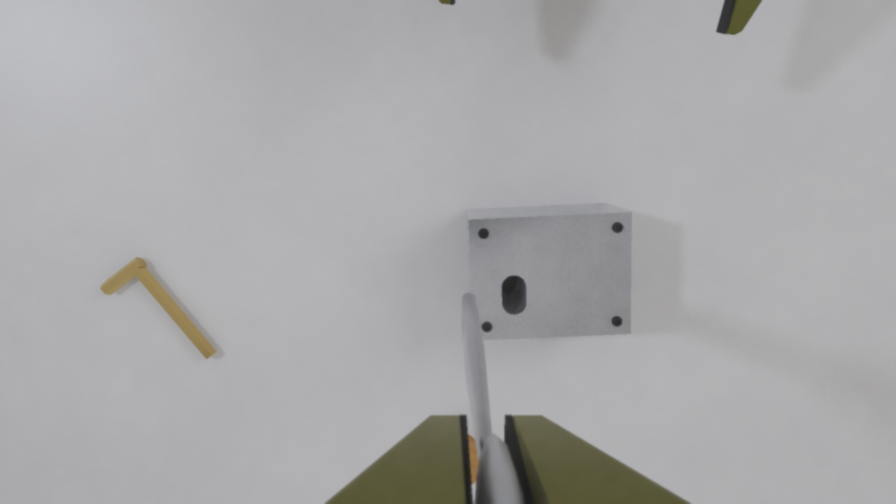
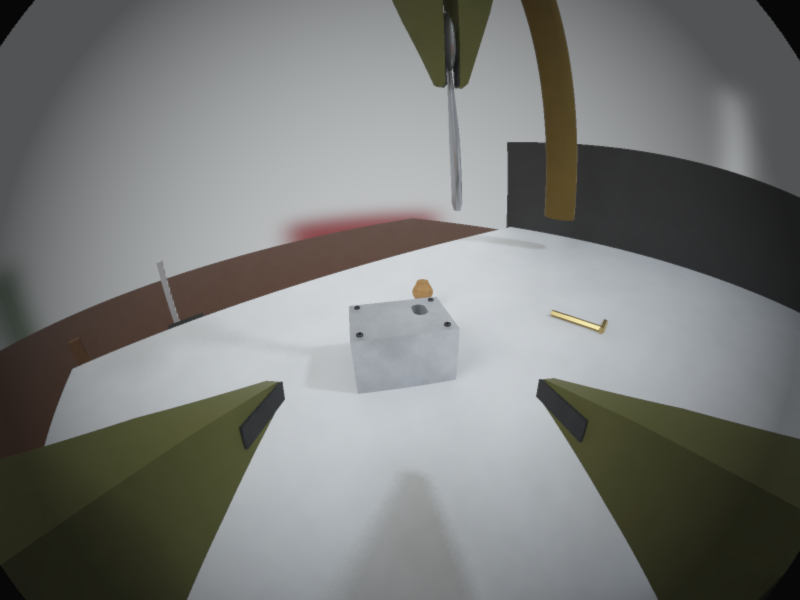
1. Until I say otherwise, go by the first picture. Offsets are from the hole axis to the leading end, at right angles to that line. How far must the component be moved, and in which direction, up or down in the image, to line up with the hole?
13.0 mm down

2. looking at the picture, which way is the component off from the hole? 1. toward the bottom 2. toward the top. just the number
2

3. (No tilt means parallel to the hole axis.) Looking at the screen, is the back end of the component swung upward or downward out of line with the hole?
downward

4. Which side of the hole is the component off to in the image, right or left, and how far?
Left, 19.6 mm
